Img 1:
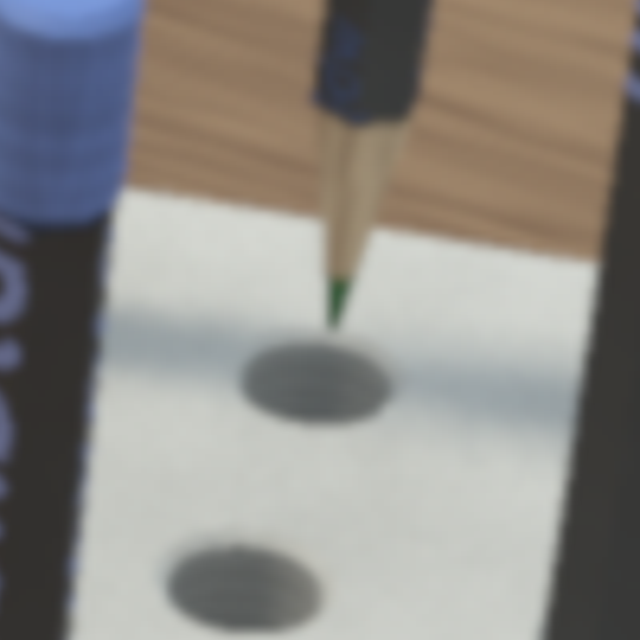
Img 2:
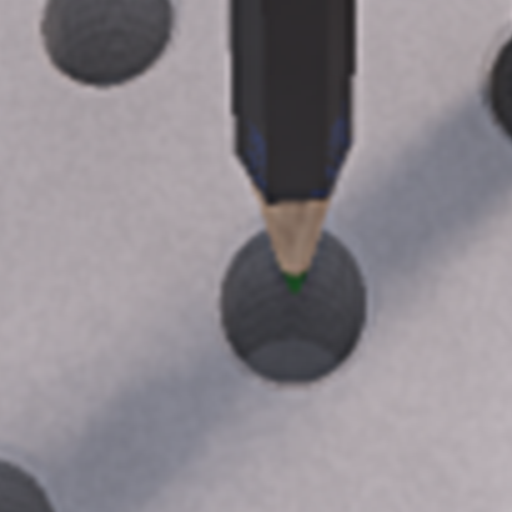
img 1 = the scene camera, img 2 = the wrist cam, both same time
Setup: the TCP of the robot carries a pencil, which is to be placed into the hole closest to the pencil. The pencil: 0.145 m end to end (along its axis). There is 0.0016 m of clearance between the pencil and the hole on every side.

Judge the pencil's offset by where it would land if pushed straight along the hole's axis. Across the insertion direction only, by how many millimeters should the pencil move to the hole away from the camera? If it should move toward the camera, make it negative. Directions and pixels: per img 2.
+1.3 mm
